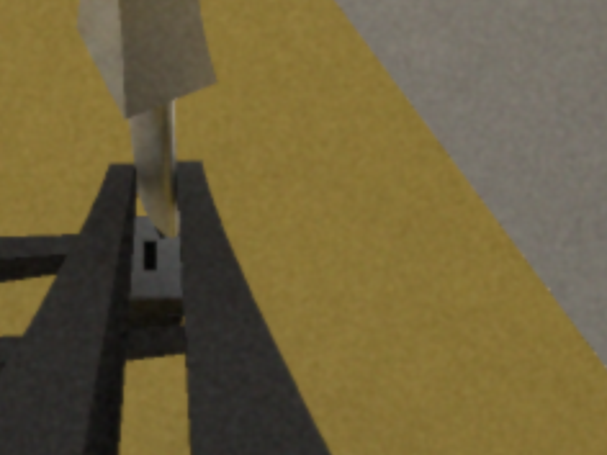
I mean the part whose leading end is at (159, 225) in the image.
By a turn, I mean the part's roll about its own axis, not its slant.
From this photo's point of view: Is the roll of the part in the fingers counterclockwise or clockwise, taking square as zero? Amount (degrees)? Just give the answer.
counterclockwise, 23°

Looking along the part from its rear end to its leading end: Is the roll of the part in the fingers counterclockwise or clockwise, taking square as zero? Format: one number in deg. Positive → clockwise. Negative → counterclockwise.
-23

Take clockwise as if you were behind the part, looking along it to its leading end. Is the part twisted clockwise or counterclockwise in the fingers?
counterclockwise

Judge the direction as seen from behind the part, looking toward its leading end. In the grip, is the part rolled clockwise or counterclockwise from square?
counterclockwise
